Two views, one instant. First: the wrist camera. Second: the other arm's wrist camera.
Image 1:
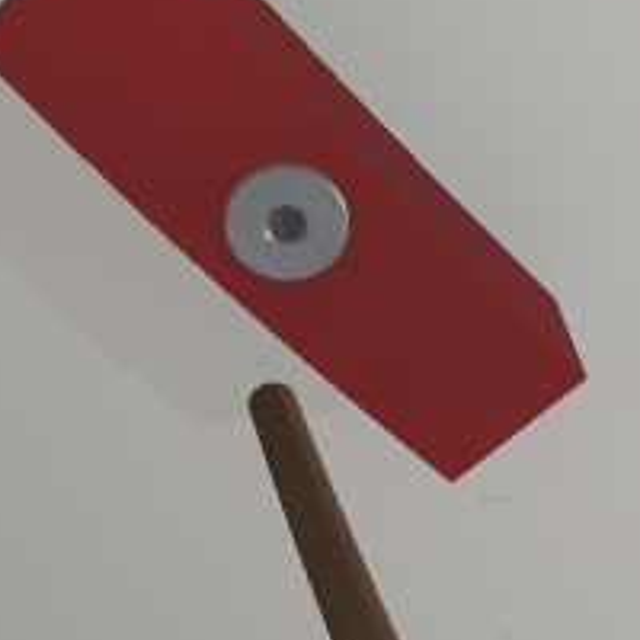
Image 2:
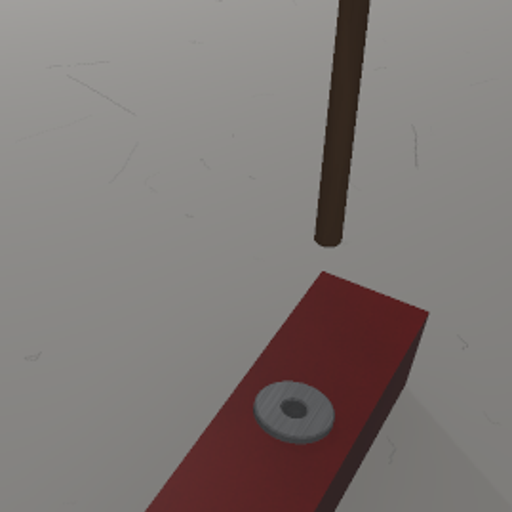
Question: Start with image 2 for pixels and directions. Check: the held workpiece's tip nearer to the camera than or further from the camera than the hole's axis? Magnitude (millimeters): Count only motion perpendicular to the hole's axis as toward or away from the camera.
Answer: nearer, 2.6 mm

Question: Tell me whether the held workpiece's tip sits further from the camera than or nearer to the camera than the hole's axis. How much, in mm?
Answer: nearer, 2.6 mm

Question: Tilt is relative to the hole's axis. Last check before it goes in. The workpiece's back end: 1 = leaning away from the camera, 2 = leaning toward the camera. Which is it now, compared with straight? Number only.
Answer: 1

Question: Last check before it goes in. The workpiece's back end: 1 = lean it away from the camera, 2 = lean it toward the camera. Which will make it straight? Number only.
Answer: 2

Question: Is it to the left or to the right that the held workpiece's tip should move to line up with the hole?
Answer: right

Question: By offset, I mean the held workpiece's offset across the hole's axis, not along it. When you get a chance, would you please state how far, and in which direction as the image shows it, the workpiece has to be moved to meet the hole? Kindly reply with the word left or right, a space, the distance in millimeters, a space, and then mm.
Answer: right 1.3 mm

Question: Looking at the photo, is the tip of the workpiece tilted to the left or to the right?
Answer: To the right.

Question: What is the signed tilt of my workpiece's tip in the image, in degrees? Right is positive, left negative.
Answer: 6°

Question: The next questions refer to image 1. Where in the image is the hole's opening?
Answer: [286, 226]

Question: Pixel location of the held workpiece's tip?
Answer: [271, 399]

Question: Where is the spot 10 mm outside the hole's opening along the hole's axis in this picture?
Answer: [286, 261]

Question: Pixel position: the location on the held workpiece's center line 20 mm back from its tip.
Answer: [317, 524]

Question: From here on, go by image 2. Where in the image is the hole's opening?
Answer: [294, 408]

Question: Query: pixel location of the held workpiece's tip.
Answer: [327, 243]

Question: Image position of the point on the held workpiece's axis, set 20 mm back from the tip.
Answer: [339, 137]

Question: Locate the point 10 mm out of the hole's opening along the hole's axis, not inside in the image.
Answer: [303, 373]

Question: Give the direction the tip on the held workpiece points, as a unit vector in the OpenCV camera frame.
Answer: [-0.01, 0.86, 0.51]

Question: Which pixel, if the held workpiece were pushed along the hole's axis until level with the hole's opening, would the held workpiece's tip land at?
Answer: [286, 414]

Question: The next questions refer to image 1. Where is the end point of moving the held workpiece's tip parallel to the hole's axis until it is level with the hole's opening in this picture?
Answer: [275, 209]

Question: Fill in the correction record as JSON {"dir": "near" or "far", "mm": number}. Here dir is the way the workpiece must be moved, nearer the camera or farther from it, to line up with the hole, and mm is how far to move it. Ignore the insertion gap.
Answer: {"dir": "far", "mm": 2.5}
